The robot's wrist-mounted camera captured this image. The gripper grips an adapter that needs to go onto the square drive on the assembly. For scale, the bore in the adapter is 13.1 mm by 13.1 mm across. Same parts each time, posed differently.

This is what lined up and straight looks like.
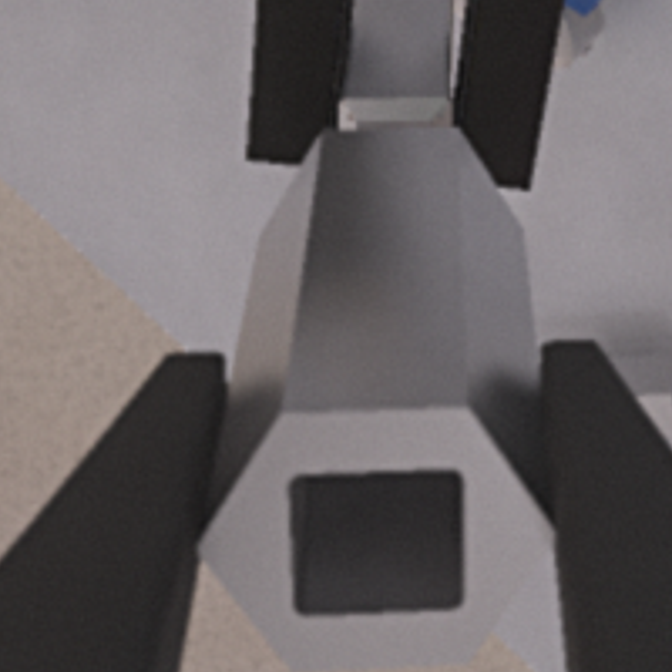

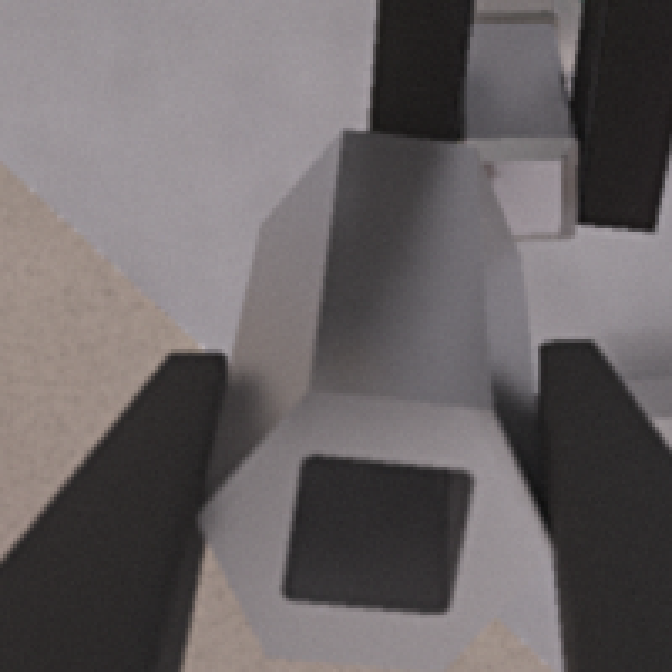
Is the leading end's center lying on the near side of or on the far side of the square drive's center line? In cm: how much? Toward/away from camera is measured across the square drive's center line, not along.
0.0 cm
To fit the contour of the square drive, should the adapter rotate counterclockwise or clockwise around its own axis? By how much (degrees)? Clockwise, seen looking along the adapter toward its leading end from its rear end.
9° counterclockwise
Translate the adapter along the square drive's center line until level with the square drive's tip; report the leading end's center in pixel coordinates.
[394, 202]

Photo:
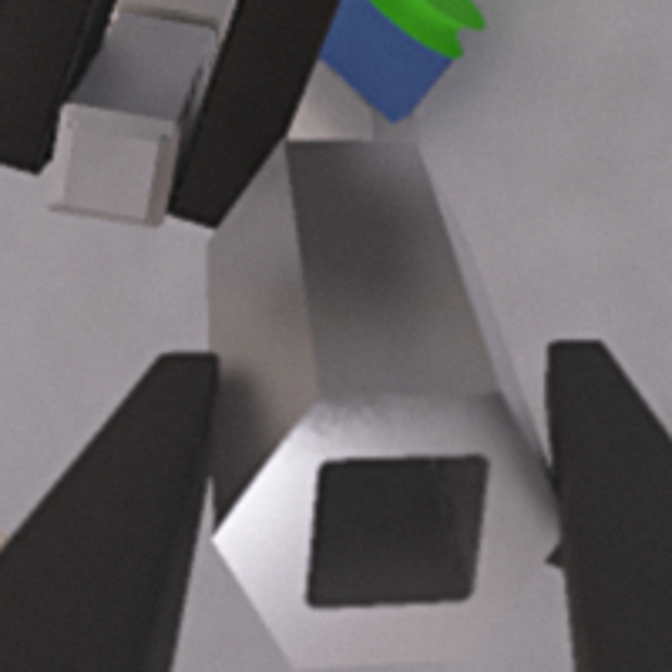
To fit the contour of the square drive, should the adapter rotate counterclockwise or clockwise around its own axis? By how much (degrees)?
6° clockwise
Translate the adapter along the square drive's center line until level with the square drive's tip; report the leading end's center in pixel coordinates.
[344, 202]

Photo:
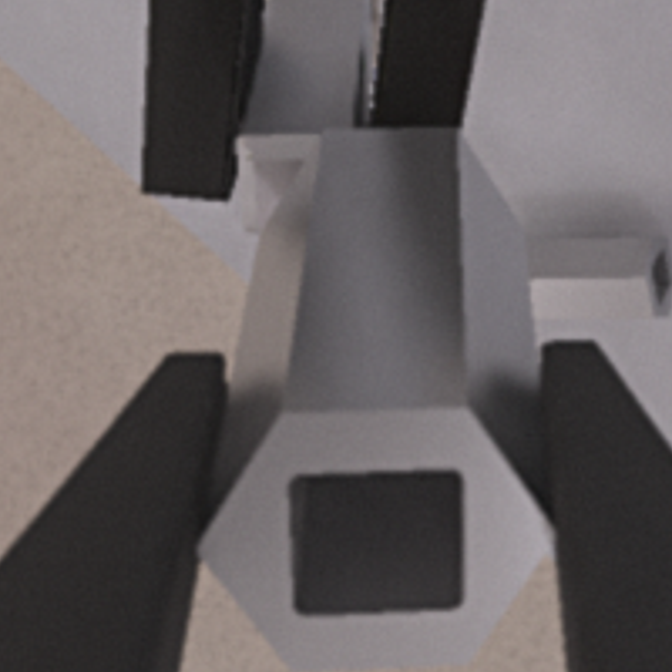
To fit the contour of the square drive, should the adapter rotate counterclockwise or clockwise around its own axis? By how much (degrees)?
0°
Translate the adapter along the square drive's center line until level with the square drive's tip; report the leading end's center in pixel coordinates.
[394, 192]

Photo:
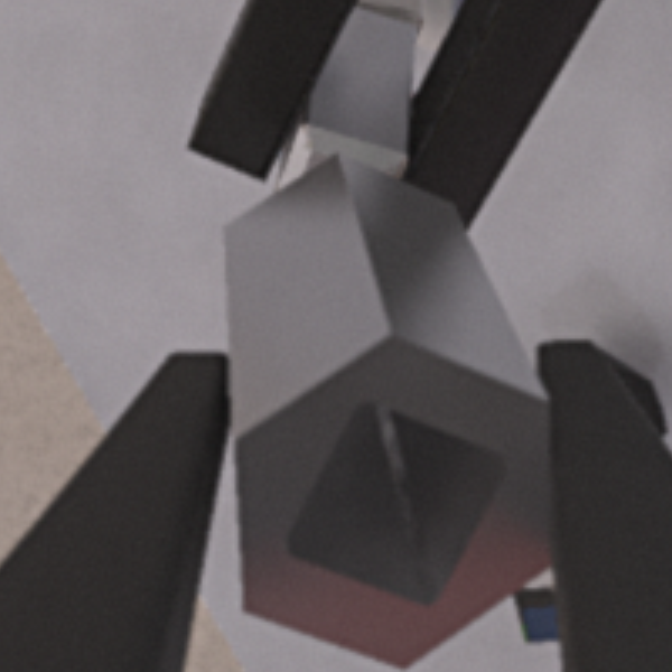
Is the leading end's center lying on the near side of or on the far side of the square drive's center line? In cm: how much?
0.0 cm
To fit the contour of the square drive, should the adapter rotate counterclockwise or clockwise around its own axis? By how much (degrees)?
10° counterclockwise
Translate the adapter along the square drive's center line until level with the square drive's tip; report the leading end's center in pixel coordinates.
[353, 198]
